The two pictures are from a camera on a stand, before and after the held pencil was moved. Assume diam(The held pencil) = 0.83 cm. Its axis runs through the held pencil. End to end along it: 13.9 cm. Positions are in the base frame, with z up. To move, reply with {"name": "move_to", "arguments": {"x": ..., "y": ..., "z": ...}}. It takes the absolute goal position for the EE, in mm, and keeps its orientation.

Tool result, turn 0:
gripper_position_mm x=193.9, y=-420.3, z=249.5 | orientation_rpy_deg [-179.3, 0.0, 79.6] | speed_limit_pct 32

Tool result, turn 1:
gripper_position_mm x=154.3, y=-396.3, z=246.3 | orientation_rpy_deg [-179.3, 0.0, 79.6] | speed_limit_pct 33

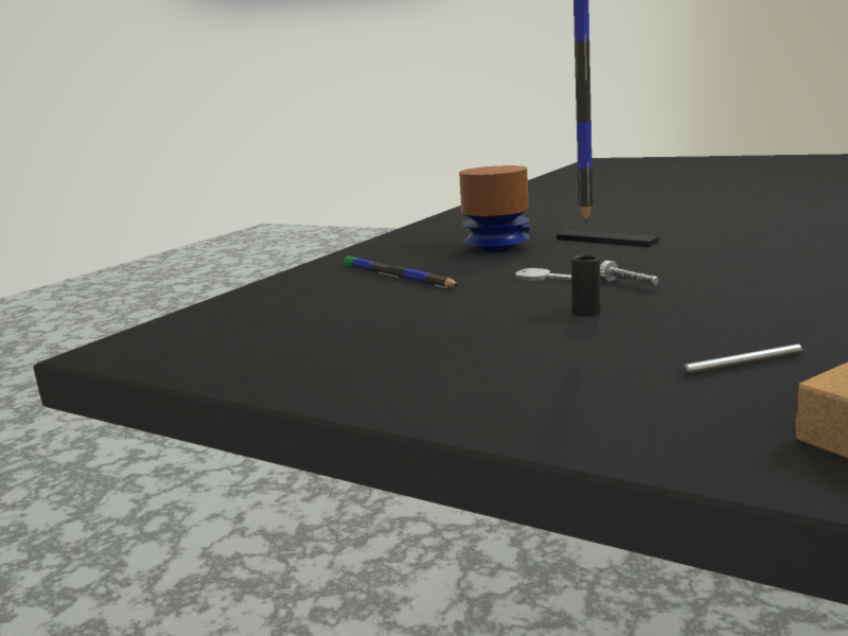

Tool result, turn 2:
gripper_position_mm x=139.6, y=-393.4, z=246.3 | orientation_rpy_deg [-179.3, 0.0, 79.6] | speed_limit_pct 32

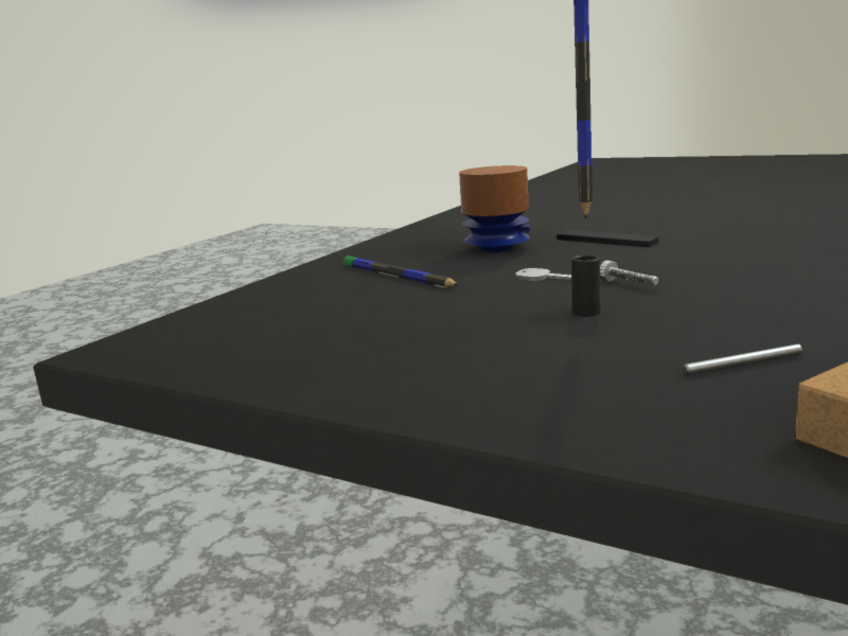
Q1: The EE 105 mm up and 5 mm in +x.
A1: {"name": "move_to", "arguments": {"x": 144.6, "y": -393.4, "z": 351.3}}
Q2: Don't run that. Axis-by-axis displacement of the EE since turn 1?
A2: x=-14.7, y=2.9, z=0.0
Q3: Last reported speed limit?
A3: 32%
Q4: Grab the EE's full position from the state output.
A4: x=139.6, y=-393.4, z=246.3
